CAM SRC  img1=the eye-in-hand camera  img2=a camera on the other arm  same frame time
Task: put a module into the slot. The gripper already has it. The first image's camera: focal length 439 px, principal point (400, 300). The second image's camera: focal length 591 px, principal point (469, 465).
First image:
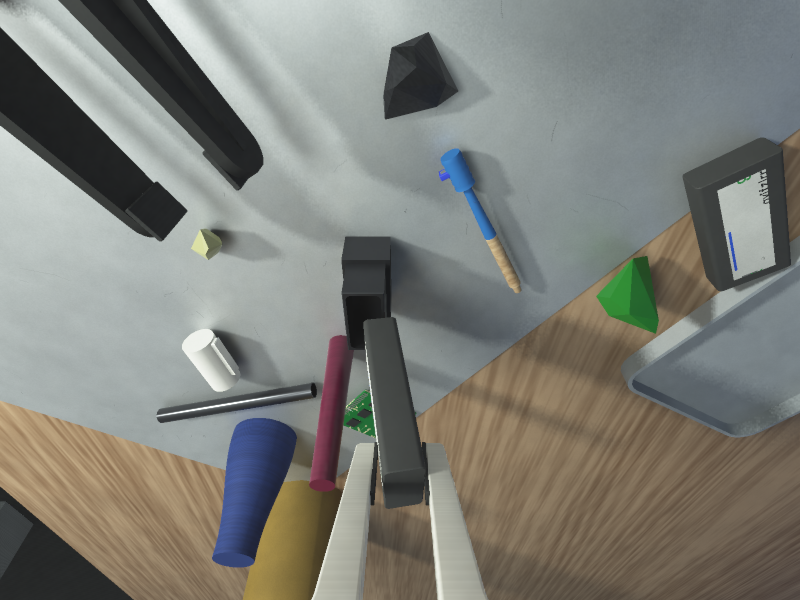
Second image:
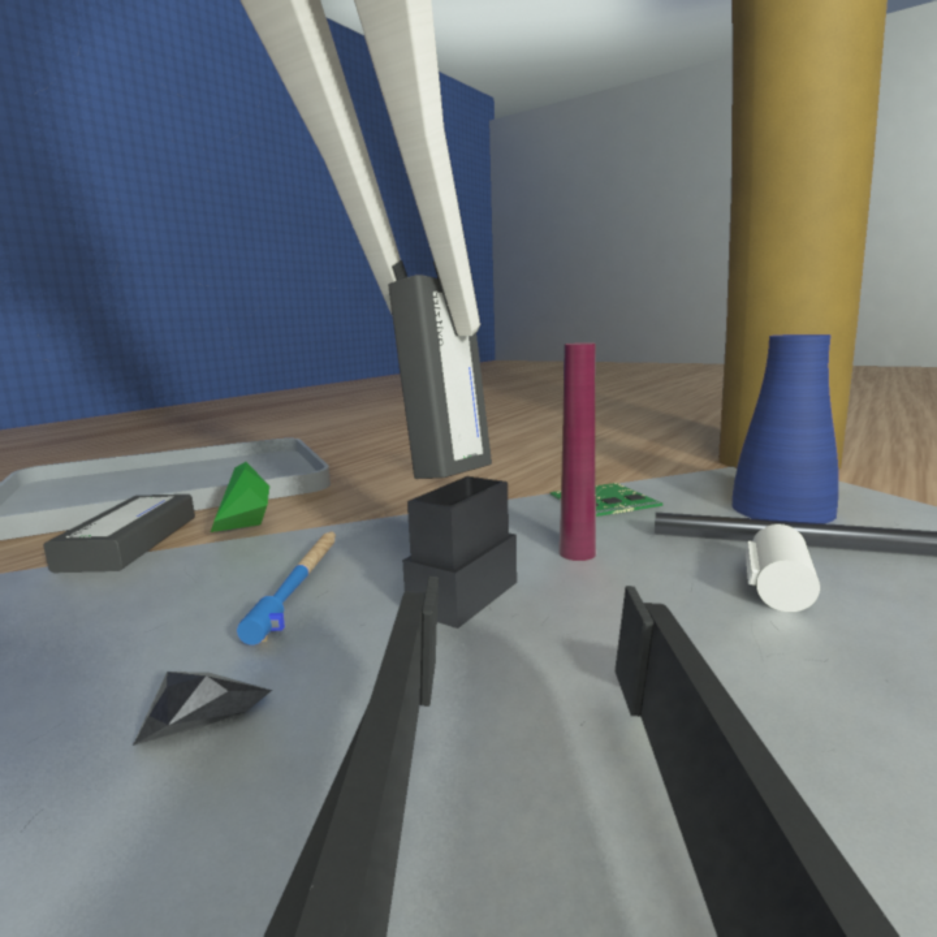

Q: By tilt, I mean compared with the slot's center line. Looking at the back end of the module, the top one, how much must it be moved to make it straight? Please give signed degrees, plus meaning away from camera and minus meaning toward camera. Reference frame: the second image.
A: -8.6°
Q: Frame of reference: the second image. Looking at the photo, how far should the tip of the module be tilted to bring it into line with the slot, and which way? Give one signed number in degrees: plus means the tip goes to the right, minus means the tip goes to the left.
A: -4.8°
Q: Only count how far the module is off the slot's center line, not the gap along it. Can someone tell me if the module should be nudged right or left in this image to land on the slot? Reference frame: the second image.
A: It should be nudged right.
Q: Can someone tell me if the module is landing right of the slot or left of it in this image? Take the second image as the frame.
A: It's landing left of it.
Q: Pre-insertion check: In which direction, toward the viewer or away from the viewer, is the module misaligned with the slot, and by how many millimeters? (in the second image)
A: Away from the viewer, 9.8 mm
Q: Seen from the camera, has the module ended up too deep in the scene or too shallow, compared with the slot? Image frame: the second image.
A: Too deep
